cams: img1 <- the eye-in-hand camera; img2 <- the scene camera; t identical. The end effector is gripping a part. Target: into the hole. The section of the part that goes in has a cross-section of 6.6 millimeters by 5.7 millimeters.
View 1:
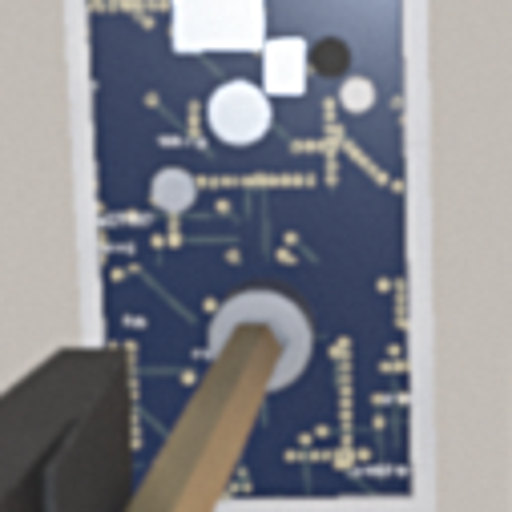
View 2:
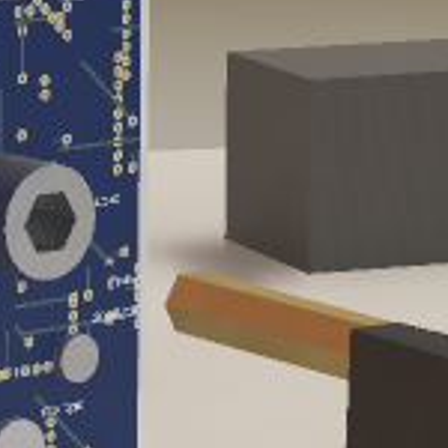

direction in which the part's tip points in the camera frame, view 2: [-0.60, -0.14, 0.79]
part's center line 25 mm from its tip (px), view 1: x=226, y=401

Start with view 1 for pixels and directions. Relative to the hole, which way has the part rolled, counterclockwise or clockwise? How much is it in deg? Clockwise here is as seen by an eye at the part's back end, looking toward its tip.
2 deg clockwise

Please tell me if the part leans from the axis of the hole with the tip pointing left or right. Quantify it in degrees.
1 deg right

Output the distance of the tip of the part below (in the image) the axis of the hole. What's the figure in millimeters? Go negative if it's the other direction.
-4.3
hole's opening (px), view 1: x=259, y=341
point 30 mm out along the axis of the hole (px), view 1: x=238, y=405
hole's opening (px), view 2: x=50, y=222
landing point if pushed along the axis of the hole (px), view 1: x=267, y=305
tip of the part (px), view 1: x=252, y=348
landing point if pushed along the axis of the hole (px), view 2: x=42, y=264
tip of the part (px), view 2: x=186, y=300

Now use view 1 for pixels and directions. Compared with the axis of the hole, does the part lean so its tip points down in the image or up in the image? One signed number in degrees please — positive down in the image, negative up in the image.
+1
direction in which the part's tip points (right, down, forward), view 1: [0.04, -0.17, 0.98]

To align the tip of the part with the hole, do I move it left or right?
left

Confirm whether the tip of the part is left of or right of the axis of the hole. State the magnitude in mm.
0.9 mm right
